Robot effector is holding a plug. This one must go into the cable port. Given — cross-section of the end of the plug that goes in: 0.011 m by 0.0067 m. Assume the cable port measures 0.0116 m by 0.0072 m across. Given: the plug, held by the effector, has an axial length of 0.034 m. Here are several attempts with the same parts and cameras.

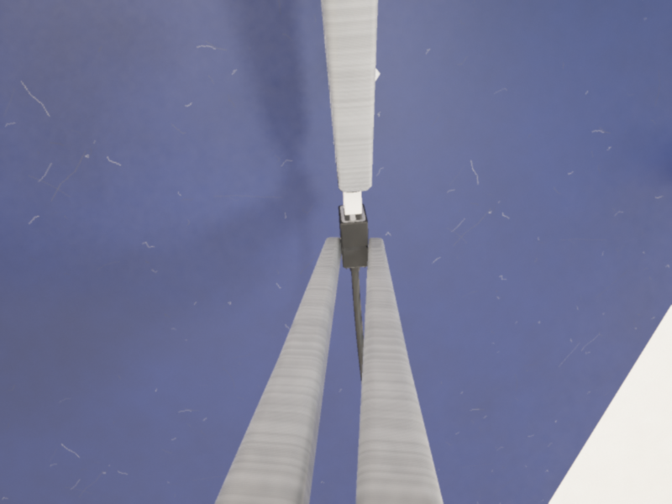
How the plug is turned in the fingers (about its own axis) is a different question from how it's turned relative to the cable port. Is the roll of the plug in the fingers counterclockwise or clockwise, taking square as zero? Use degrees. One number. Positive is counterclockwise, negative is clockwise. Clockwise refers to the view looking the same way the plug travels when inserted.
0
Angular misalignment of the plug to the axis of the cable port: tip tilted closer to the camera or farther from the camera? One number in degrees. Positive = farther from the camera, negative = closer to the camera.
0
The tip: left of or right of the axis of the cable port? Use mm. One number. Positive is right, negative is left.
0.0
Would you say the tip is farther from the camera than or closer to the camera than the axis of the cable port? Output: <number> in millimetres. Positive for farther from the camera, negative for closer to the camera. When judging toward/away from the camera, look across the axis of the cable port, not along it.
0.0
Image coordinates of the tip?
(352, 207)
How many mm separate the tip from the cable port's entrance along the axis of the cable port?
2.6 mm

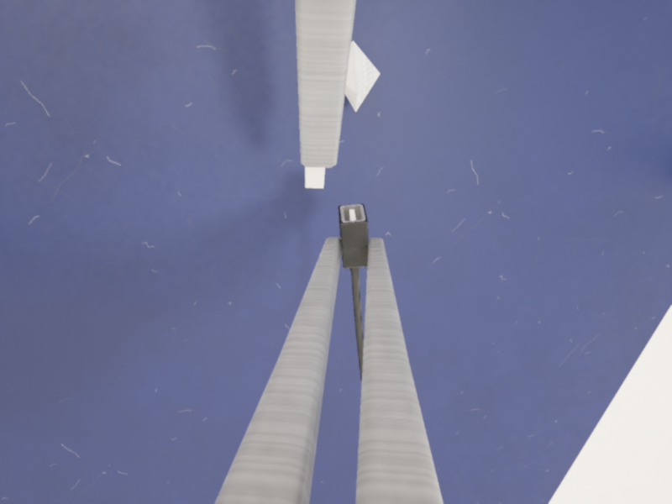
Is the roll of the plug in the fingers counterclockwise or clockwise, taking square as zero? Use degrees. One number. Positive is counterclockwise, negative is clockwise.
0
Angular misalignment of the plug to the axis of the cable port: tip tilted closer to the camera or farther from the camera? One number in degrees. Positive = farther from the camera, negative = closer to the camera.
8
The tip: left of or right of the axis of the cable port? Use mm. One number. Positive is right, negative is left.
-14.2
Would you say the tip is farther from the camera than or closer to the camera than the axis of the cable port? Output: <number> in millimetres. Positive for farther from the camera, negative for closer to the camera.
-4.5
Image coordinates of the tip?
(314, 179)
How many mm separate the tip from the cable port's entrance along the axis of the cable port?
18.3 mm

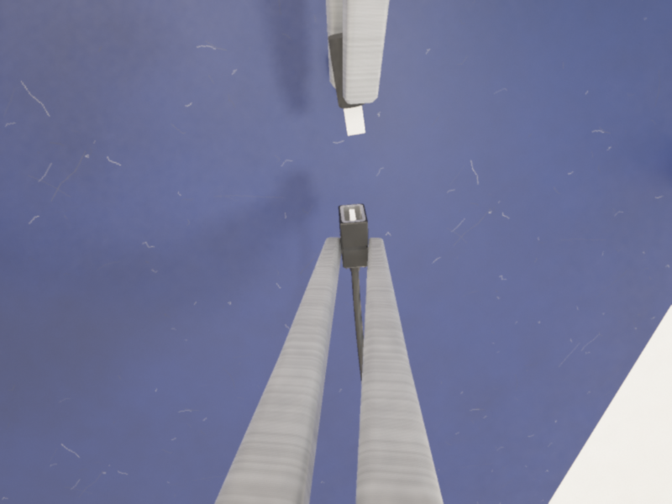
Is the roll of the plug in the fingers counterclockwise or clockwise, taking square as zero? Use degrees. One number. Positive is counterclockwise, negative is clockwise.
-13
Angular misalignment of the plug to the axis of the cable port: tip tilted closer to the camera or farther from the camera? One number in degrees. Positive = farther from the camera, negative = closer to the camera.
-1
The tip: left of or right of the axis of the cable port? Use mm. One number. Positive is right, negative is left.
2.6
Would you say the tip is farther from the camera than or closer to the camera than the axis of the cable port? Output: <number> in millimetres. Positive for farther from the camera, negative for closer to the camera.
14.0
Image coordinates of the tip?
(355, 129)
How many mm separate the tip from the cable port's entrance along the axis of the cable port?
29.9 mm

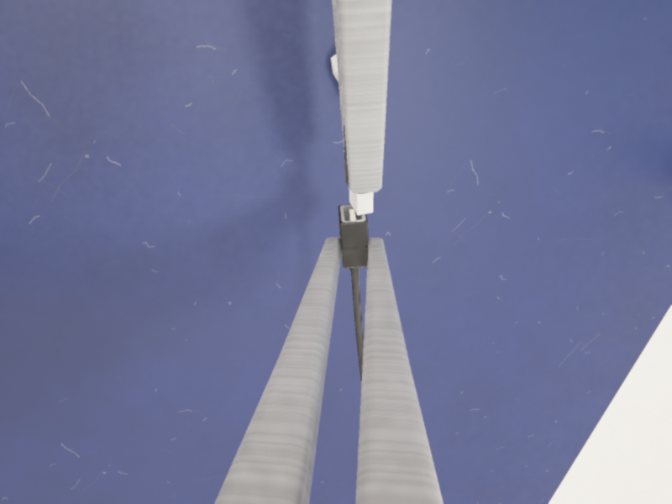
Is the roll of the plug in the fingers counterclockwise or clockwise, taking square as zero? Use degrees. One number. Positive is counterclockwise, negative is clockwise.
12
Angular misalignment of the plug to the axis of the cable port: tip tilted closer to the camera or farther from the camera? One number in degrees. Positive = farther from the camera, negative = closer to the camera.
3
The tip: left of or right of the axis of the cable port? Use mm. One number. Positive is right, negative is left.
3.7
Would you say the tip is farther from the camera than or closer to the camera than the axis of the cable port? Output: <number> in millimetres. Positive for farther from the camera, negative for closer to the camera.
2.8
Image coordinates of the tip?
(361, 207)
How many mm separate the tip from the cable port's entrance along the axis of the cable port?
1.0 mm

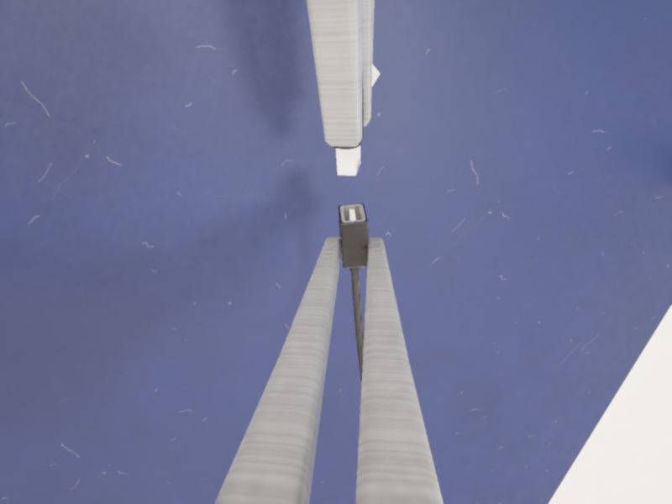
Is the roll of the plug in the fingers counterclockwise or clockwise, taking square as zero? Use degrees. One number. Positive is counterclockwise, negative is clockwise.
0
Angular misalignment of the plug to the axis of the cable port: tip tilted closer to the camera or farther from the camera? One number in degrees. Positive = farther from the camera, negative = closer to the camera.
0
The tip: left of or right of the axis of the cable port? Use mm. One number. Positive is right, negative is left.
-0.5
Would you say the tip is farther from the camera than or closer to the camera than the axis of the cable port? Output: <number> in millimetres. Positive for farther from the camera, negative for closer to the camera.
-3.8
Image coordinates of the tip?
(349, 169)
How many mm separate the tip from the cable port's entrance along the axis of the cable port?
21.3 mm

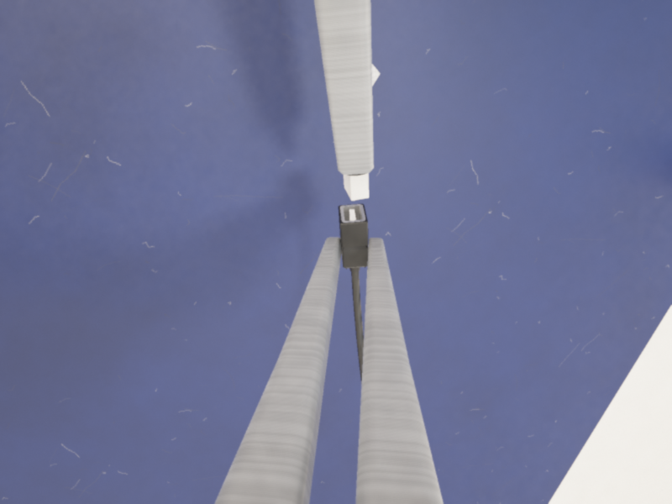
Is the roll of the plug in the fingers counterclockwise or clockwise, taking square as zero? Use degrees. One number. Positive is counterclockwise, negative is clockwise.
16
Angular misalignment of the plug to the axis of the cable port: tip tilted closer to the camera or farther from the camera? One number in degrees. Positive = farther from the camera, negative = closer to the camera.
2
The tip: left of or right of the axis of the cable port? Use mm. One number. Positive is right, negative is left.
1.8
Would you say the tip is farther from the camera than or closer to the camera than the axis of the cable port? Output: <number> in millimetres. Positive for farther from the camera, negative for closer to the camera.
-6.5
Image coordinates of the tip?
(356, 192)
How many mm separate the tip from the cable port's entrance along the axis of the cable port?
12.8 mm

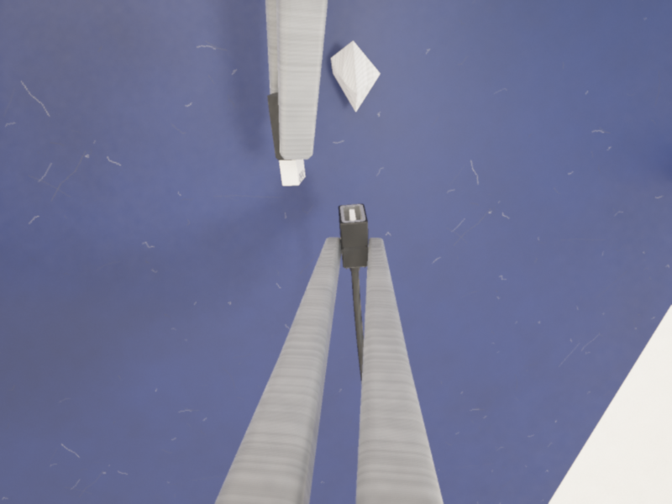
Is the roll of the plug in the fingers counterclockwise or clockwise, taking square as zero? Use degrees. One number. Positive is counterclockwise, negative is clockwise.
-24
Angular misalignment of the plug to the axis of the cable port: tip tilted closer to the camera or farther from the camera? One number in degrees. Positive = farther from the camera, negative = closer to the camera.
-8
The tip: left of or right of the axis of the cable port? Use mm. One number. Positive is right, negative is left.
-22.8
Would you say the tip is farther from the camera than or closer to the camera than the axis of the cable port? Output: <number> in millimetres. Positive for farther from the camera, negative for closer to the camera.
8.5
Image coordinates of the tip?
(294, 181)
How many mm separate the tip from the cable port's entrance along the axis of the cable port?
12.4 mm

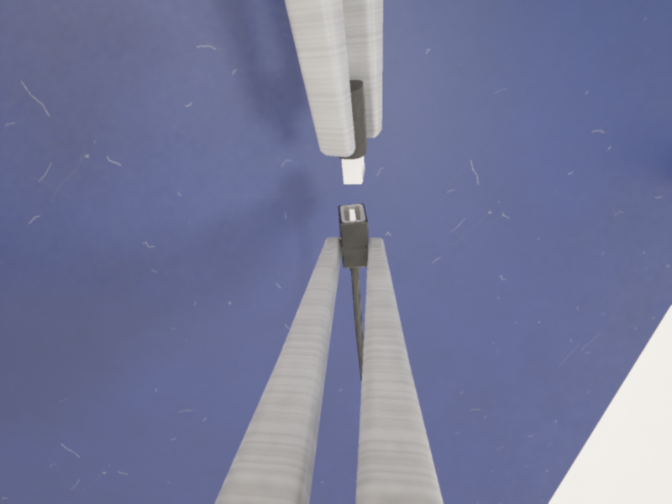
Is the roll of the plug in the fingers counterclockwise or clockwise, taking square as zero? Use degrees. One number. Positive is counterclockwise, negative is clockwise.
22
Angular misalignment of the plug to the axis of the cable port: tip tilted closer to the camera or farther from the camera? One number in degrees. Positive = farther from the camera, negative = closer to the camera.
1
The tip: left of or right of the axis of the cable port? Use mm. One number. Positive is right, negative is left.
1.3
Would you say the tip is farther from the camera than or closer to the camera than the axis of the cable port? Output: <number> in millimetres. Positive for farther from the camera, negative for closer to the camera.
-1.7
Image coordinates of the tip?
(354, 177)
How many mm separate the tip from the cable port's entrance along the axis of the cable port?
16.8 mm
